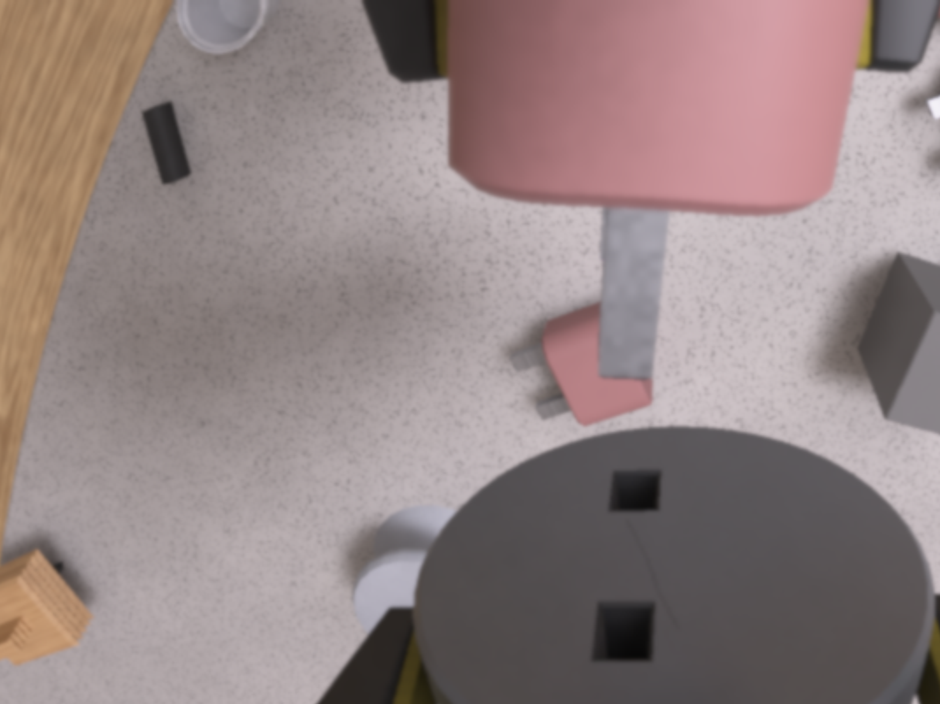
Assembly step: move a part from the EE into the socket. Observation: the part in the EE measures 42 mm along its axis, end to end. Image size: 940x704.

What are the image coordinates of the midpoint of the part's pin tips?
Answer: (621, 300)
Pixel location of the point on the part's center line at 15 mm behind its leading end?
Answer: (635, 136)
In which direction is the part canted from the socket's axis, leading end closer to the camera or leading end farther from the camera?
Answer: farther
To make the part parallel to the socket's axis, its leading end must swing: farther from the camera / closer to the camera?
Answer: closer
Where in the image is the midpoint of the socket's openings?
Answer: (630, 553)
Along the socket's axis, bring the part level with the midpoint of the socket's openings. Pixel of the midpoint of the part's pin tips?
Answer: (634, 534)
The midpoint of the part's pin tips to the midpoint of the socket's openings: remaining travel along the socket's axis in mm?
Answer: 26.3 mm
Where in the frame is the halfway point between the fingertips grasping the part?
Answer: (654, 64)
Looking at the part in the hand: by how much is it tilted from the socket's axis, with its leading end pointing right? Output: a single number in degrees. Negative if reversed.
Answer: -6
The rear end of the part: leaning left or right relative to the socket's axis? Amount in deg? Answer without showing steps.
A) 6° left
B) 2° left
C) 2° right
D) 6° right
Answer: D
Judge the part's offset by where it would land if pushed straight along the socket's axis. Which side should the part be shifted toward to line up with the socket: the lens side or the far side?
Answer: the lens side
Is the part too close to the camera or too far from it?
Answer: Too far
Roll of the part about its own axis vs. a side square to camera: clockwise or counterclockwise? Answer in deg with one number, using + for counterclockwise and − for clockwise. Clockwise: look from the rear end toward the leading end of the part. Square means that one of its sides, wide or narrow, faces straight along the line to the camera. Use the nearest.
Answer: 3
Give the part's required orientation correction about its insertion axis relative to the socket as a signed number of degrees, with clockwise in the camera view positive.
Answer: 5°
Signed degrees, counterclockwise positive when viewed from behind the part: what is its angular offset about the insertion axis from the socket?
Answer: +5
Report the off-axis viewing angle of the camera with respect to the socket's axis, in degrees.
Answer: 50
